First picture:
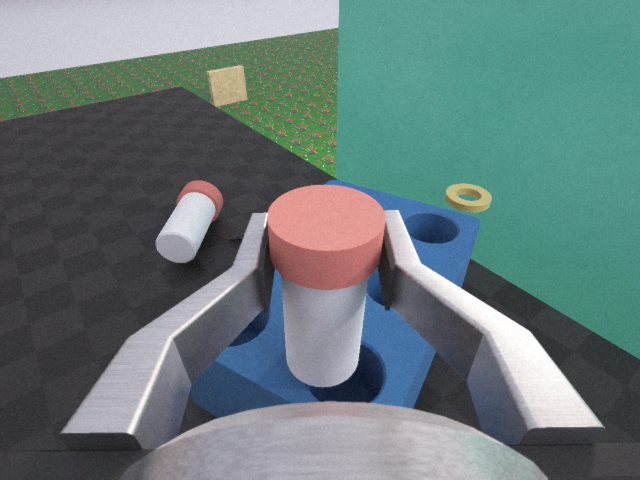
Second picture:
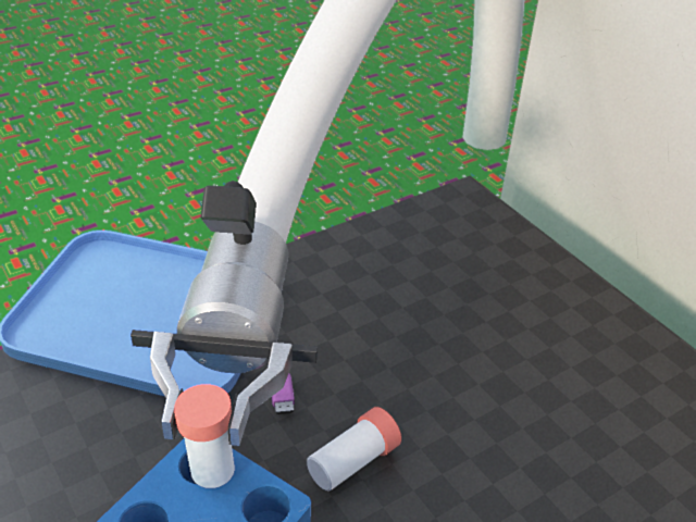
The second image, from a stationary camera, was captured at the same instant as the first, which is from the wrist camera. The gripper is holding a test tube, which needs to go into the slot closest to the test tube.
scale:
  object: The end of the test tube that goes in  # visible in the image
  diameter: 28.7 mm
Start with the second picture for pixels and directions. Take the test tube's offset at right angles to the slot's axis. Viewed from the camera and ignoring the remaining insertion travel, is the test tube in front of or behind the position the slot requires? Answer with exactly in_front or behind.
in_front
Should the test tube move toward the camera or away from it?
away
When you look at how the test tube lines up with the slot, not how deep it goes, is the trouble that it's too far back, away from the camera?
No
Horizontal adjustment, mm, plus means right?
-6.4 mm
